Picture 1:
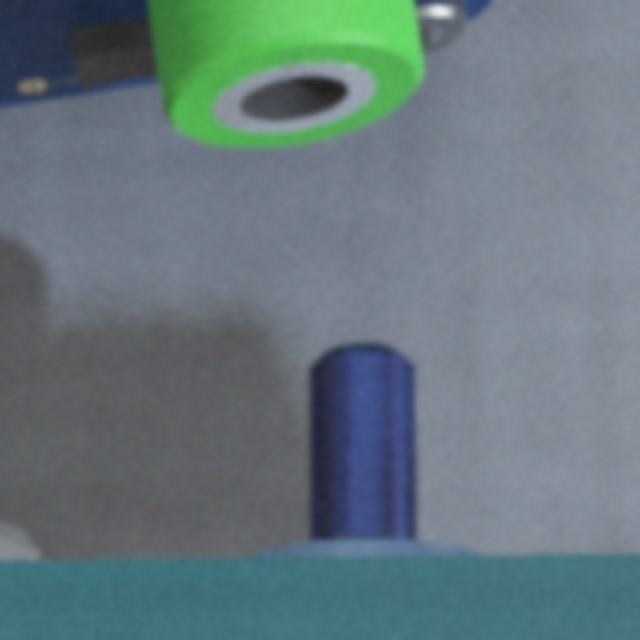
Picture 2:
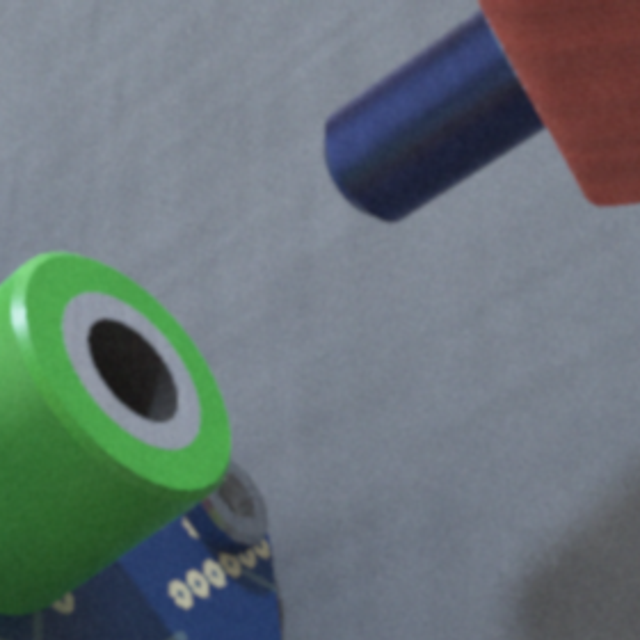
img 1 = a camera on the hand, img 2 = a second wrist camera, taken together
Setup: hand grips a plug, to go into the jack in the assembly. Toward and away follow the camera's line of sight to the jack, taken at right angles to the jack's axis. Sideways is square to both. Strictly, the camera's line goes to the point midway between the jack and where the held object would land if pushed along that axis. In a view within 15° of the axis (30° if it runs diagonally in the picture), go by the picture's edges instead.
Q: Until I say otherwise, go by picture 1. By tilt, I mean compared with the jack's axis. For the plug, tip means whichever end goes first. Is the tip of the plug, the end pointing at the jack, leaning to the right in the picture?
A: Yes

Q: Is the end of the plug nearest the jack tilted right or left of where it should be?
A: right

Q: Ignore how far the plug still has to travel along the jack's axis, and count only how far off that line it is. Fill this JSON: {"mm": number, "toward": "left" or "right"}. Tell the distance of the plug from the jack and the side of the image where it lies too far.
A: {"mm": 2, "toward": "right"}
